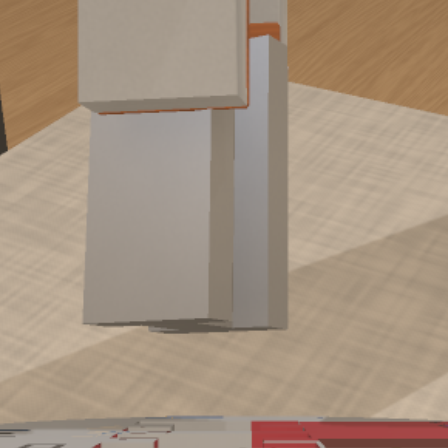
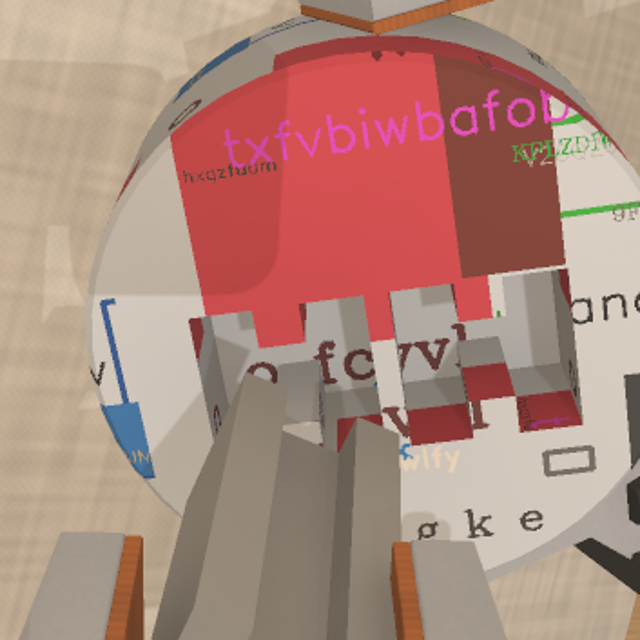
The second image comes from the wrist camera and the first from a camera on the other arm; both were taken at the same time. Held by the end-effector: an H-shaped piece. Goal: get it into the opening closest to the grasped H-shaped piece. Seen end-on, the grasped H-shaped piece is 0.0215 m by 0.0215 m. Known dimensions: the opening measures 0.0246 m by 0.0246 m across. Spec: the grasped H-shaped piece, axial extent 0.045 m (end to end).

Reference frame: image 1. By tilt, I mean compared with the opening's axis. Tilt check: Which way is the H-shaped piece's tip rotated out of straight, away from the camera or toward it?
The tip is rotated 3° toward the camera.
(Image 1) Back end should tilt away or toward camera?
toward
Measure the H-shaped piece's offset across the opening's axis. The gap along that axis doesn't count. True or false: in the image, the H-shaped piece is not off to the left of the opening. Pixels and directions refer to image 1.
False
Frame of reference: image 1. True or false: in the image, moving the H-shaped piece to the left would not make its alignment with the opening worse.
False
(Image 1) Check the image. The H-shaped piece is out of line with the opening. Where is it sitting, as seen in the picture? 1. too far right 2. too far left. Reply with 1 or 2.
2
